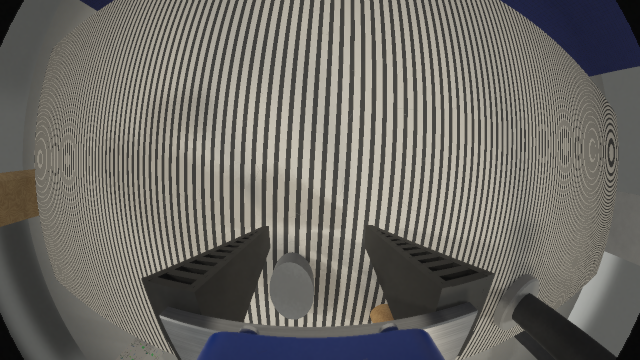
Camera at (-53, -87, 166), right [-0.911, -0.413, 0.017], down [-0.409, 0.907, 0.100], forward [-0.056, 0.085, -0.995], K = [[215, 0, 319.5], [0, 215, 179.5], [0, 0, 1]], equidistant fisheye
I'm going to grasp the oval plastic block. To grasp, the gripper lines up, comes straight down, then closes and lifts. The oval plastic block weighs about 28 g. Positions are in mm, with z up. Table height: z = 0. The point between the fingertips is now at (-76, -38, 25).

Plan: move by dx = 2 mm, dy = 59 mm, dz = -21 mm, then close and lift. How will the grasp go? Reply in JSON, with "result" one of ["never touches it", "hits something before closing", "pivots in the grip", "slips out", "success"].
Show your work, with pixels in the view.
Open fingertips: (251, 281) and (326, 283)
Their height above the table: 4 mm
Way in: clear.
The fingers overlap it by 14 mm from their tips.
Width at the pads: 35 mm
Once gripped, the pads press on it head-on.
Weight: about 28 g
Center of mass: (292, 287), 1 mm horizontally from the middle of where it's gripped
The pads can hold that.
Answer: {"result": "success"}

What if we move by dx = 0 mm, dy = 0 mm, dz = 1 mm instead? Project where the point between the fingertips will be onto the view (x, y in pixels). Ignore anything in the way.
(317, 237)
